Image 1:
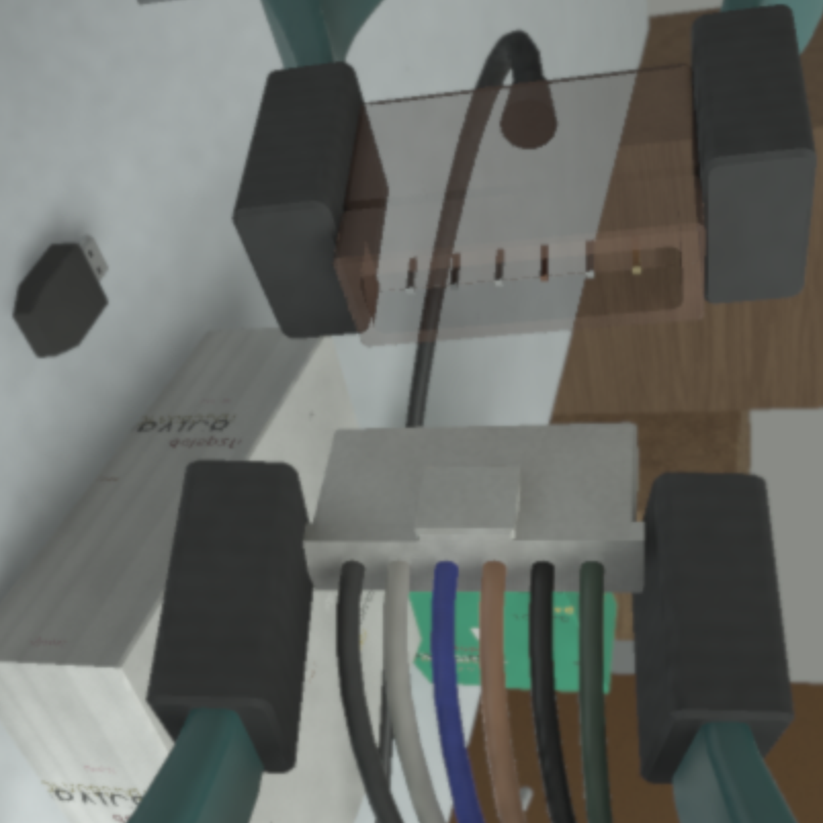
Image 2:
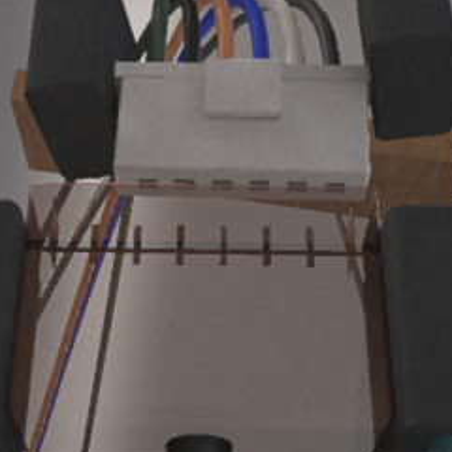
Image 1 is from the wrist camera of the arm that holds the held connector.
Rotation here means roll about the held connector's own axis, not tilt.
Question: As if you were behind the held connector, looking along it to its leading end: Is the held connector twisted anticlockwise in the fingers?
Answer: yes
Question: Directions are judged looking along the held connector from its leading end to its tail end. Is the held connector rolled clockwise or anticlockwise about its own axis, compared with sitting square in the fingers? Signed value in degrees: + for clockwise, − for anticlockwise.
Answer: 8
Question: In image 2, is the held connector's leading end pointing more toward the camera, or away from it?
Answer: toward
